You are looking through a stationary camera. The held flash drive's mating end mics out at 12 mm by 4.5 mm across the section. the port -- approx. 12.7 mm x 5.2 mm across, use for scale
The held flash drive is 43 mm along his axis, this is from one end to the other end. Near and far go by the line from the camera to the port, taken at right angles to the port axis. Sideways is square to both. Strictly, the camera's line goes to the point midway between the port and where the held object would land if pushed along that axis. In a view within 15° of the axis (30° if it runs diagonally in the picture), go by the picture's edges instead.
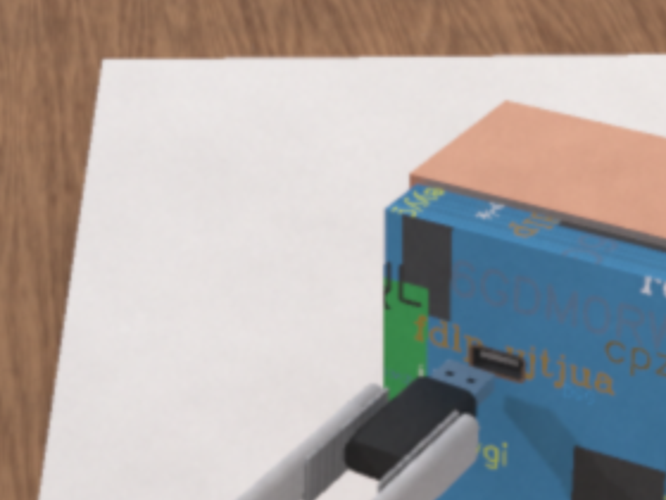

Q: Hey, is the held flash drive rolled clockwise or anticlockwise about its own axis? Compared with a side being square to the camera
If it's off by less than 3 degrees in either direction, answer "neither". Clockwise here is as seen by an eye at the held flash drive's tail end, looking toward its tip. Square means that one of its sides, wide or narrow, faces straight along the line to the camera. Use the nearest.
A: Anticlockwise

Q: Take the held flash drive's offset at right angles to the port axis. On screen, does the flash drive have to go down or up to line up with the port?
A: Down

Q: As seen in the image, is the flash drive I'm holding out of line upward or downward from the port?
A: upward

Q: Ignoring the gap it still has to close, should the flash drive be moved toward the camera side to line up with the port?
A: Yes

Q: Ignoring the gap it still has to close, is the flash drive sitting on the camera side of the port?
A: No

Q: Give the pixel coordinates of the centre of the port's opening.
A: [497, 363]

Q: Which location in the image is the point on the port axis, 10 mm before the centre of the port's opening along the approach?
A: [476, 382]

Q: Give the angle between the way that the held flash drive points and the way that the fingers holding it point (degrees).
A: 0

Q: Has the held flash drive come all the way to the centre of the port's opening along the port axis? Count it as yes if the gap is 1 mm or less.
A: No

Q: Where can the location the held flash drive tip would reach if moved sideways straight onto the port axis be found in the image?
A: [481, 377]

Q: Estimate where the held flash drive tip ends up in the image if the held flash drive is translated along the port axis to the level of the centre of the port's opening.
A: [487, 360]
